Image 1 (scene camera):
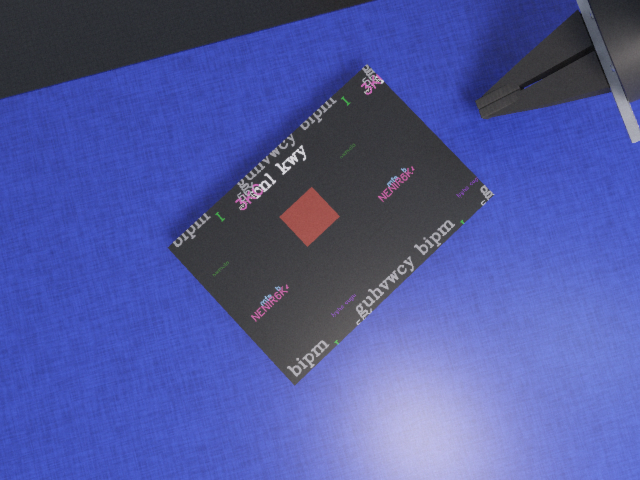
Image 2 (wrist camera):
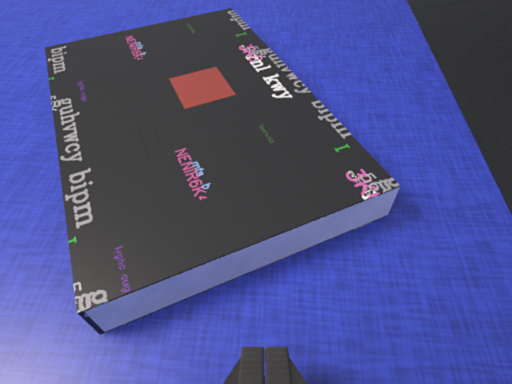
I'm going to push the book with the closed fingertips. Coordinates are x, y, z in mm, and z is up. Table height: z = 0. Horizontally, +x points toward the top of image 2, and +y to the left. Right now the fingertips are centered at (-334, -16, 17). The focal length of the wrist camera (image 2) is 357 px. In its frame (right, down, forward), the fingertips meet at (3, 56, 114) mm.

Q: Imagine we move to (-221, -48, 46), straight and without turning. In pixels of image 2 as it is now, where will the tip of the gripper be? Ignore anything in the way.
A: (330, 84)

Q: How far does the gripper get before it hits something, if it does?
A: All the way

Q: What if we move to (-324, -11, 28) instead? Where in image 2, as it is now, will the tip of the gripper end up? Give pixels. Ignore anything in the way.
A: (248, 323)

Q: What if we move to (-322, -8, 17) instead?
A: (240, 329)
